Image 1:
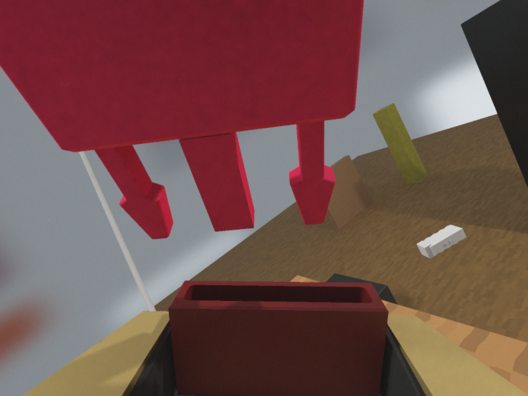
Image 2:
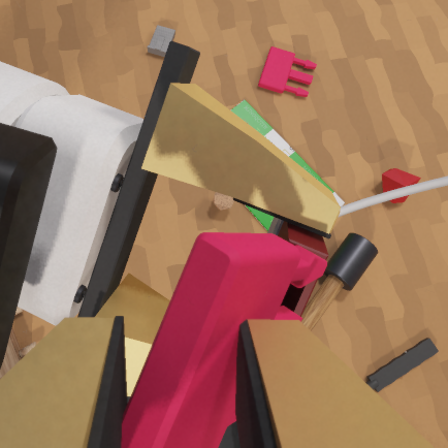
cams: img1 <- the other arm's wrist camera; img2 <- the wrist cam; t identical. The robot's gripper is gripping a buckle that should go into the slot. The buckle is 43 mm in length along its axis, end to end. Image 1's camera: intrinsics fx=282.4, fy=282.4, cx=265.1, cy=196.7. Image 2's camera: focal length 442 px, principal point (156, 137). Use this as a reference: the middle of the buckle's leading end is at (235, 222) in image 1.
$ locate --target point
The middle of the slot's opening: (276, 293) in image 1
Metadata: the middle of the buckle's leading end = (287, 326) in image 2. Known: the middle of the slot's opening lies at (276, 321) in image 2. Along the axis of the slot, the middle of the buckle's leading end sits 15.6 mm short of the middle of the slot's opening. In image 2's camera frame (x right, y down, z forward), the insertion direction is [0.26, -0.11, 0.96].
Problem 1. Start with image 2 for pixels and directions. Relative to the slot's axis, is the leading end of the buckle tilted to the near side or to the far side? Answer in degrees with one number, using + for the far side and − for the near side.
18
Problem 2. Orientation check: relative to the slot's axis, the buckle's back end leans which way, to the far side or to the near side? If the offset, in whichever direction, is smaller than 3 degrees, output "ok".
Near side
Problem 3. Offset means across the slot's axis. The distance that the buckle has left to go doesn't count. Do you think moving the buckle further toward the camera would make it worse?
Yes
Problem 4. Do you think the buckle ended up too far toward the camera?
Yes
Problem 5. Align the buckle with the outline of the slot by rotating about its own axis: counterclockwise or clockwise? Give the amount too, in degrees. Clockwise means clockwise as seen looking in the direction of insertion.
0 degrees
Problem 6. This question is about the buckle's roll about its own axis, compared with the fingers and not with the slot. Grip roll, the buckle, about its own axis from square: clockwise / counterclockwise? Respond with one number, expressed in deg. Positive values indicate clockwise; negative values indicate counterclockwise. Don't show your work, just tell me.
28
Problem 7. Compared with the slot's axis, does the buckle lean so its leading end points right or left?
Right
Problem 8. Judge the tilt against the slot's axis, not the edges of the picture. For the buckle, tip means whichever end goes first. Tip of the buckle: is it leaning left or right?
Right.
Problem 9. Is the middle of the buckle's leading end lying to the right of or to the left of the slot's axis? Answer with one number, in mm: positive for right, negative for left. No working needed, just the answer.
2.4
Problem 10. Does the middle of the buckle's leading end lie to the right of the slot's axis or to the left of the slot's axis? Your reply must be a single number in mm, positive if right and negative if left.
2.4
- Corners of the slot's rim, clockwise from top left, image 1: (190, 284), (365, 286), (373, 303), (182, 300)
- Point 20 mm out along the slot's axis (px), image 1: (276, 199)
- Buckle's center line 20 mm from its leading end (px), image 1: (206, 129)
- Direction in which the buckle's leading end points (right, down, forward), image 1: [0.14, 0.73, 0.67]
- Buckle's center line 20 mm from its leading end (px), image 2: (242, 344)
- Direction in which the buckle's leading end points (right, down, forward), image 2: [0.62, 0.18, 0.77]
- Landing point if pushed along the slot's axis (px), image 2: (285, 293)
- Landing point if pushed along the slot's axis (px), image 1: (238, 294)
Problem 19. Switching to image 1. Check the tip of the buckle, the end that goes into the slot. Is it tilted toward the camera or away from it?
Away from it
